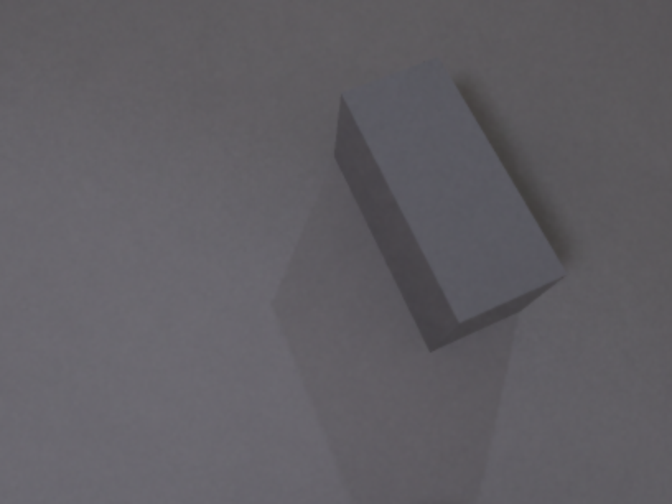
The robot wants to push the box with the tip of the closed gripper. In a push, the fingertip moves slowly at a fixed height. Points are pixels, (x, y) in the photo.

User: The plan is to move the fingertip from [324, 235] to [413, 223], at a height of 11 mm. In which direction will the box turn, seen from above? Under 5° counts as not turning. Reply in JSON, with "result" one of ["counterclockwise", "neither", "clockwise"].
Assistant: {"result": "neither"}
